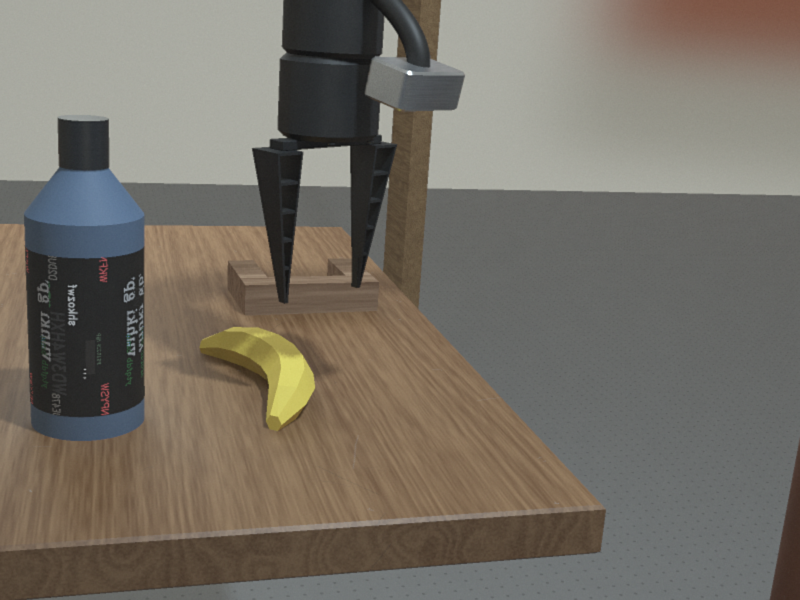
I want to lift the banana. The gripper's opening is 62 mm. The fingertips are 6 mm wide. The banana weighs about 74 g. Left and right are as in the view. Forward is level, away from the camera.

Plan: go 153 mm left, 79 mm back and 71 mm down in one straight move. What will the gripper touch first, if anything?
The bottle
